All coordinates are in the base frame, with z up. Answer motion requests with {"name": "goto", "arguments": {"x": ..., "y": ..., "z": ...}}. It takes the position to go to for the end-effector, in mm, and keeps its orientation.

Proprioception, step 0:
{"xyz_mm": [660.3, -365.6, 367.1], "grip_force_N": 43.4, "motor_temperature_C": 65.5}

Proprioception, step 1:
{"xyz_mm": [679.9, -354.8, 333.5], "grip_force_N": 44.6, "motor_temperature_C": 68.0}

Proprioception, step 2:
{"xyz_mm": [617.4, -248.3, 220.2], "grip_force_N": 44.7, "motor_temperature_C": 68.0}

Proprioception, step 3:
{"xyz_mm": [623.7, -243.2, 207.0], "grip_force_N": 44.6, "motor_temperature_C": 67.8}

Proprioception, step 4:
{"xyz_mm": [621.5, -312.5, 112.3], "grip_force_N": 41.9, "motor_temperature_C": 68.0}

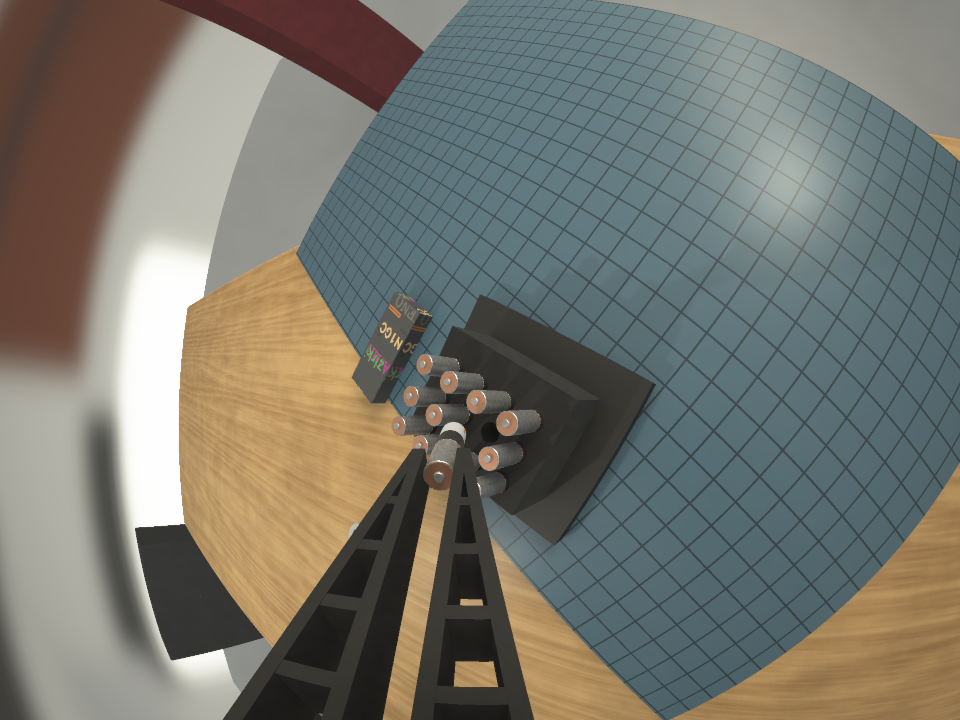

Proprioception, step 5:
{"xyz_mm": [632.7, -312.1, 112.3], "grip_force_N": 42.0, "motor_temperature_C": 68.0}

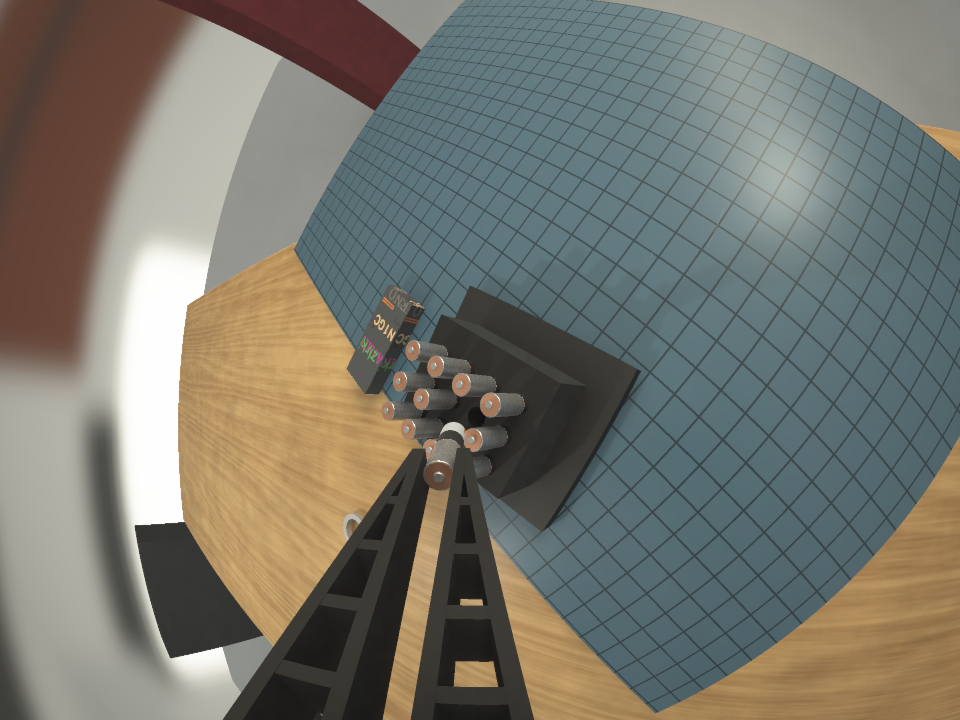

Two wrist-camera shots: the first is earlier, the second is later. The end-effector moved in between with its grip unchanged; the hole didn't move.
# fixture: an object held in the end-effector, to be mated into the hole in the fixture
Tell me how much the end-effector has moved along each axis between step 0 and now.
[-27.6, 53.5, -254.8]
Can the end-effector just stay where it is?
{"name": "goto", "arguments": {"x": 632.7, "y": -312.1, "z": 112.3}}
